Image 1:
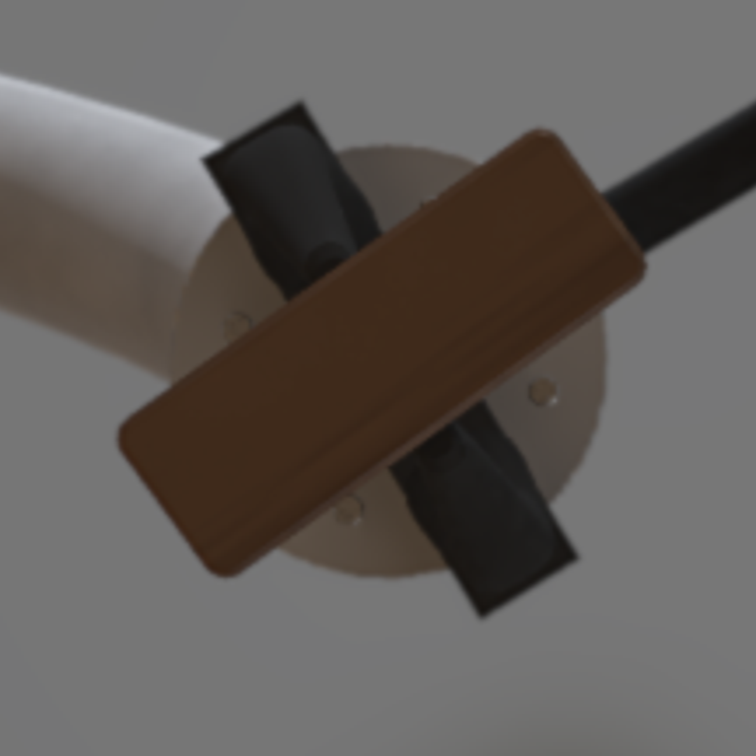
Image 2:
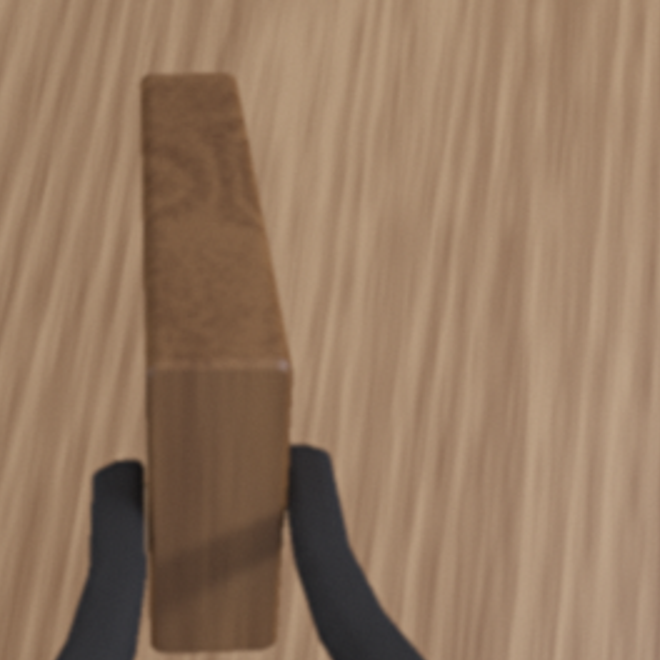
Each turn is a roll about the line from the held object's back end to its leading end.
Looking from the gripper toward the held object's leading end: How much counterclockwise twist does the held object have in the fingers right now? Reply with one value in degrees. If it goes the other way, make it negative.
-5
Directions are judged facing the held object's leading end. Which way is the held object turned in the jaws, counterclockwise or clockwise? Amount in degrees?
5° counterclockwise
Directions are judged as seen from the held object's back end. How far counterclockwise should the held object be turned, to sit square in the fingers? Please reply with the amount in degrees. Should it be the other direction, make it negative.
5
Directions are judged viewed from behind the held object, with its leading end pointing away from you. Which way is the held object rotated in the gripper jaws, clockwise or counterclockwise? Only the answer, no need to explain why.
Clockwise
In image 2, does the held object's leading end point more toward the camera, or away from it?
Away
